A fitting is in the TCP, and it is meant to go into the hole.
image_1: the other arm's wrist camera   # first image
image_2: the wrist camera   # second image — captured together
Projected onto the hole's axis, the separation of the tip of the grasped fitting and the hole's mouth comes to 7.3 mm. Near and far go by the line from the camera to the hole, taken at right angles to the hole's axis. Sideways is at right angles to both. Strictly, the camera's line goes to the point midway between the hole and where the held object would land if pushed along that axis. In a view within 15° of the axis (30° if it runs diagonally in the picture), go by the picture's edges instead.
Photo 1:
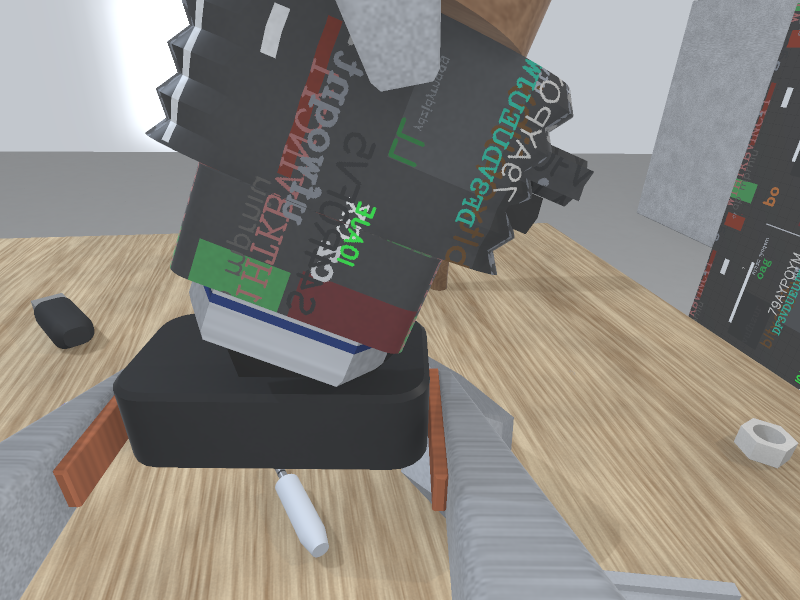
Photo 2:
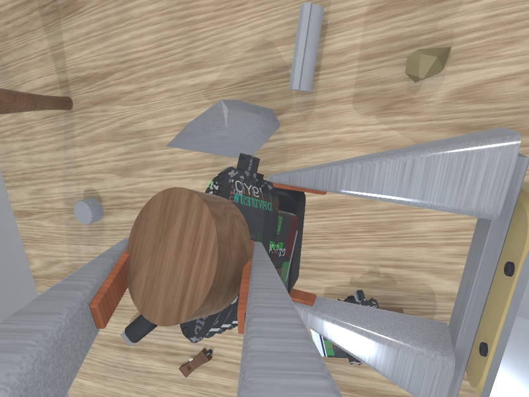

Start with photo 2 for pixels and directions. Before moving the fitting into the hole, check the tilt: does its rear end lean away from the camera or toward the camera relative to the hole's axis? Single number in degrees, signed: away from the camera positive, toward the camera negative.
-14

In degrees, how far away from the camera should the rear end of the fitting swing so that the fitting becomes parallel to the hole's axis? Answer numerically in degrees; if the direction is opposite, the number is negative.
14

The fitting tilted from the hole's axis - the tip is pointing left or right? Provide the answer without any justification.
right

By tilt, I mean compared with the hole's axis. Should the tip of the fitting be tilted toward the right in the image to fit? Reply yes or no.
no

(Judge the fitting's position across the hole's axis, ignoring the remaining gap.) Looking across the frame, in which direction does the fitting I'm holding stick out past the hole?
To the right.

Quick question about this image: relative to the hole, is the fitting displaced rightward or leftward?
It's displaced rightward.
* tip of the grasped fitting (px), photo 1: (278, 349)
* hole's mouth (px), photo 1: (309, 358)
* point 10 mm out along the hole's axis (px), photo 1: (304, 311)
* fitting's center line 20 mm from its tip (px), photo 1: (319, 237)
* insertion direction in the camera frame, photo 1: [0.00, 0.89, 0.46]
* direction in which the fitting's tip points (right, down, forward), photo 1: [-0.38, 0.88, 0.27]
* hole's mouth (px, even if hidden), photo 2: (269, 236)
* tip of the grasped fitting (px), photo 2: (281, 252)
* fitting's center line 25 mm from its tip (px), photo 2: (252, 253)
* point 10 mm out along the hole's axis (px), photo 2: (261, 244)
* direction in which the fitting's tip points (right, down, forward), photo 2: [0.47, 0.13, 0.87]
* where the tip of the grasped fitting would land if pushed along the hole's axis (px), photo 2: (286, 245)
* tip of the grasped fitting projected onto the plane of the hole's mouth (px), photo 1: (283, 385)

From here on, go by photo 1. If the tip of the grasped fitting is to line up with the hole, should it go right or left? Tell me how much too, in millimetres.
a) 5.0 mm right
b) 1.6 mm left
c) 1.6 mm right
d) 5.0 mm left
a

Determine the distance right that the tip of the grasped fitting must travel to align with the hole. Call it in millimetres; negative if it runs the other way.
5.0

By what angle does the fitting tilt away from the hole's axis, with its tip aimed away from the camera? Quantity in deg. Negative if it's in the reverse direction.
-4

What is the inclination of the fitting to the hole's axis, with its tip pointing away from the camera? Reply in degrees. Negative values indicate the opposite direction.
-4

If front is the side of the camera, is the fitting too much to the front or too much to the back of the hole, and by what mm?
Too much to the front, 7.3 mm.

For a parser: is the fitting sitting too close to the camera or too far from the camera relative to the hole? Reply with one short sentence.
It is too close to the camera.
